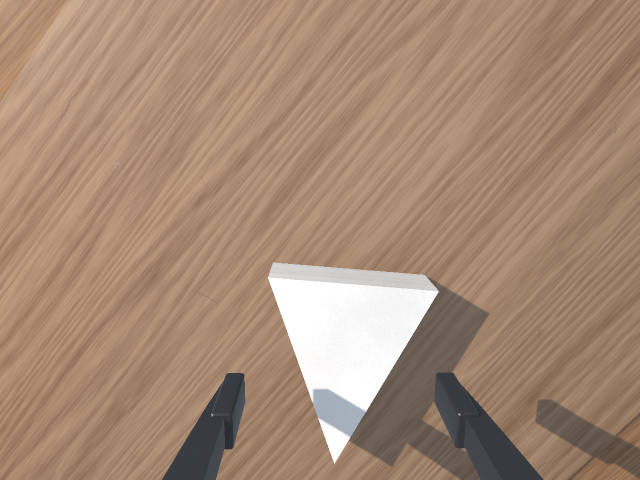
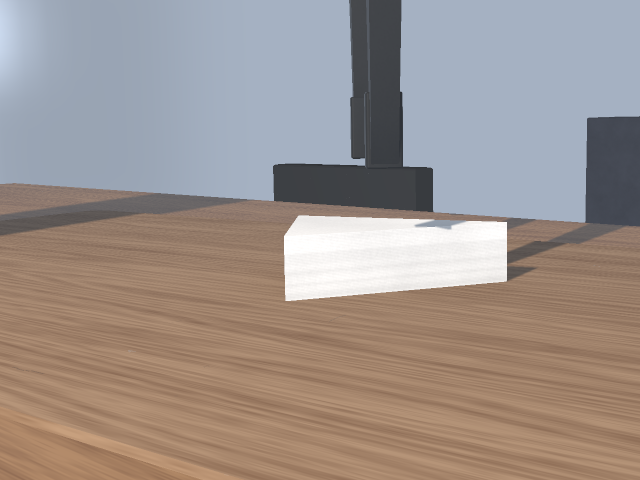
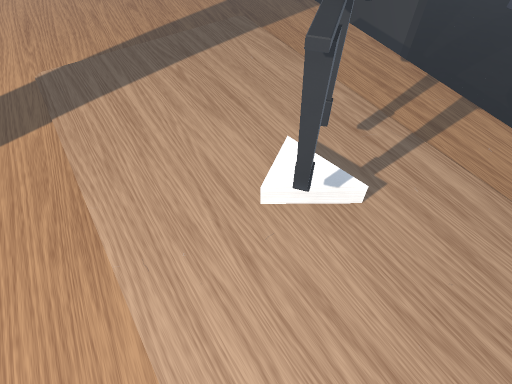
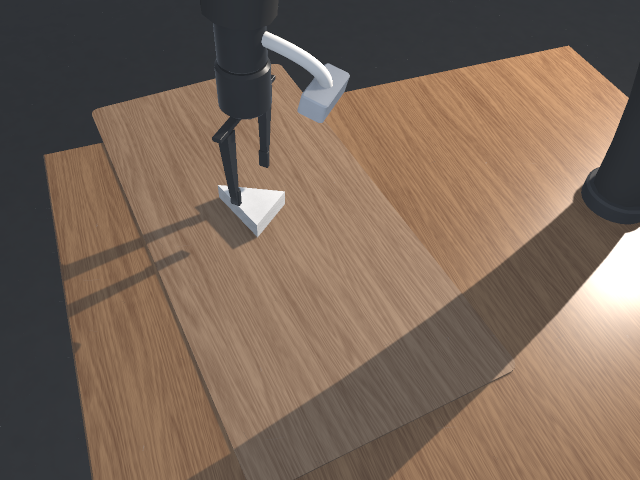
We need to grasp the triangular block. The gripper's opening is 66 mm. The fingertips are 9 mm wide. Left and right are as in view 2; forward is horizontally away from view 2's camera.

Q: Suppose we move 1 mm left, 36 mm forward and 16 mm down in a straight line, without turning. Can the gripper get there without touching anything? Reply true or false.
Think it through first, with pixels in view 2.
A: Path of the gripper's tip: (374, 162) to (367, 198)
Height above the table: 45 mm to 29 mm
Nothing is in the way.
Answer: true
